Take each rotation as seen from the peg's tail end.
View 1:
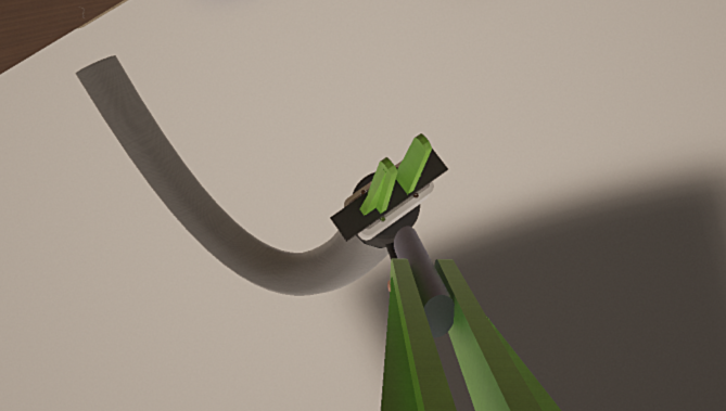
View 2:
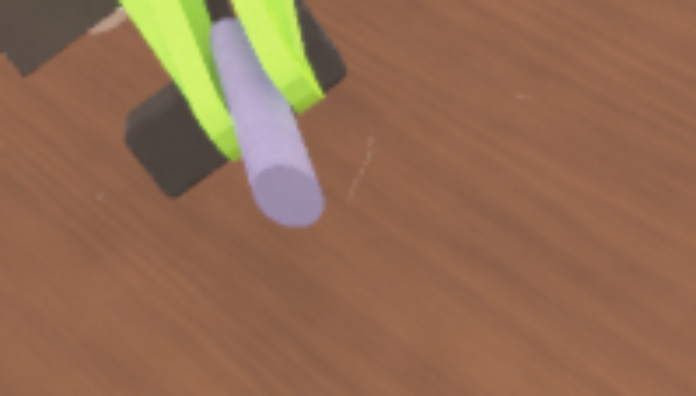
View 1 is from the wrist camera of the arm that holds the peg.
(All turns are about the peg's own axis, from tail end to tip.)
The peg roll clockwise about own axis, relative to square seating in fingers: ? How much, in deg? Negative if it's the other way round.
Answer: +12.8
